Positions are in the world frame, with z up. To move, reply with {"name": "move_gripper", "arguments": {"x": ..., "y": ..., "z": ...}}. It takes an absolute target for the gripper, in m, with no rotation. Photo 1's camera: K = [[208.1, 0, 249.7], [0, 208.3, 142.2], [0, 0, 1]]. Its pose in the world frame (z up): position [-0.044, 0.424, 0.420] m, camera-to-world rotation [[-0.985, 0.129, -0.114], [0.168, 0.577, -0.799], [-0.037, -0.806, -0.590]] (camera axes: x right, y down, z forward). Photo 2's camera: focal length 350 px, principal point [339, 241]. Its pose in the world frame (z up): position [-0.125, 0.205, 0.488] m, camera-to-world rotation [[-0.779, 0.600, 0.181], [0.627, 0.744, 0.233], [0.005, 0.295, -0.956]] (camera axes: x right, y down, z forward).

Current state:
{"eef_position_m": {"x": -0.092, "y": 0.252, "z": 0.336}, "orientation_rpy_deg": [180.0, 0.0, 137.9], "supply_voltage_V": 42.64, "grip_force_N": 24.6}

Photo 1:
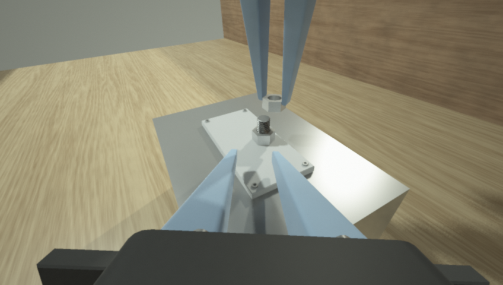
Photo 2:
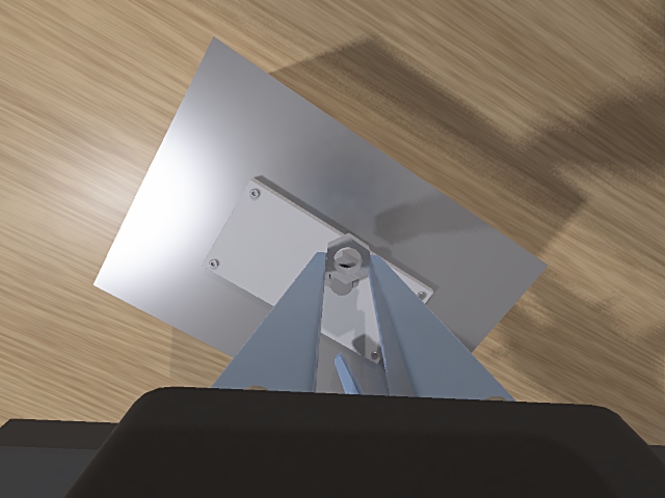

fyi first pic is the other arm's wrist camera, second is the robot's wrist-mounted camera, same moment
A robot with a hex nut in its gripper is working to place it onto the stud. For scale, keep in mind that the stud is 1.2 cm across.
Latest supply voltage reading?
42.64 V
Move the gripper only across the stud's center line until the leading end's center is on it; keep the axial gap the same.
{"name": "move_gripper", "arguments": {"x": -0.079, "y": 0.264, "z": 0.336}}
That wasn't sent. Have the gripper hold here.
{"name": "move_gripper", "arguments": {"x": -0.092, "y": 0.252, "z": 0.336}}
